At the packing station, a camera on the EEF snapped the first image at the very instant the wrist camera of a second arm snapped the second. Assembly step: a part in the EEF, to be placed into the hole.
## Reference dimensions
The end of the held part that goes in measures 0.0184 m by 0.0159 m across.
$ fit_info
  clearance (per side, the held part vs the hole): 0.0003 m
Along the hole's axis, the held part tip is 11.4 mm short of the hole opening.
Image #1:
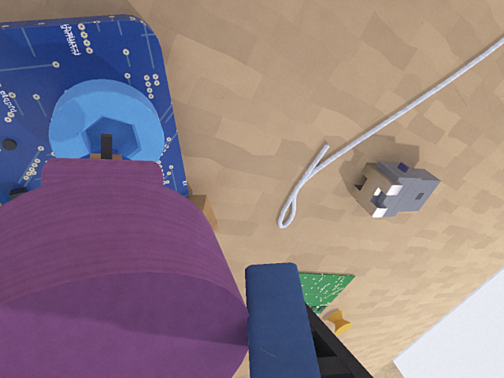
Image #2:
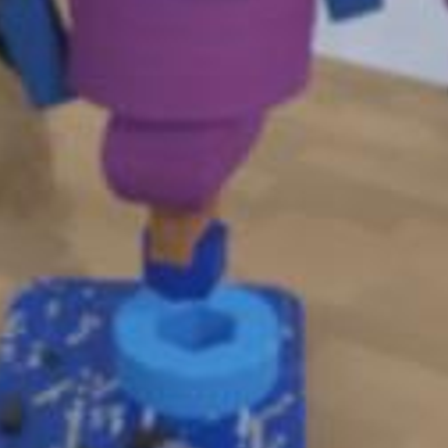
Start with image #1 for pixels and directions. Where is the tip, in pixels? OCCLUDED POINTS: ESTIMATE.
(106, 167)
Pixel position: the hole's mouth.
(111, 142)
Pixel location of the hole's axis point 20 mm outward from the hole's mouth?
(112, 174)
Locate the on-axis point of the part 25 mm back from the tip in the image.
(106, 213)
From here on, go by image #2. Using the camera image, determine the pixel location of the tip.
(183, 286)
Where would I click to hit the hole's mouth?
(196, 324)
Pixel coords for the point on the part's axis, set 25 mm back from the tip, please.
(186, 179)
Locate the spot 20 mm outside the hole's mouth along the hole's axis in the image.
(197, 246)
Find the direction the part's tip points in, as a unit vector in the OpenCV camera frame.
[0.04, 0.86, 0.52]
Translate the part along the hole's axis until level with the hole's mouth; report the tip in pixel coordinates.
(183, 330)
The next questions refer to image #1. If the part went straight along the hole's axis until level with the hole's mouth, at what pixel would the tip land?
(105, 150)
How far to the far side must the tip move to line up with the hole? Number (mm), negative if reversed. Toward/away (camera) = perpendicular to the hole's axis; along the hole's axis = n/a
-3.1
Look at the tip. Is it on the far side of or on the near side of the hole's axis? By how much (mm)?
far side, 3.1 mm
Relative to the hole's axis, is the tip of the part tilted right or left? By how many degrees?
0°
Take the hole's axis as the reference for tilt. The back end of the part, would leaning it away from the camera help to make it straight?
Yes
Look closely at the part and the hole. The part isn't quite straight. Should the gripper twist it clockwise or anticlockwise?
anticlockwise
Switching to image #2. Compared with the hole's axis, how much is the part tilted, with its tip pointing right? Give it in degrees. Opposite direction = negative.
-1
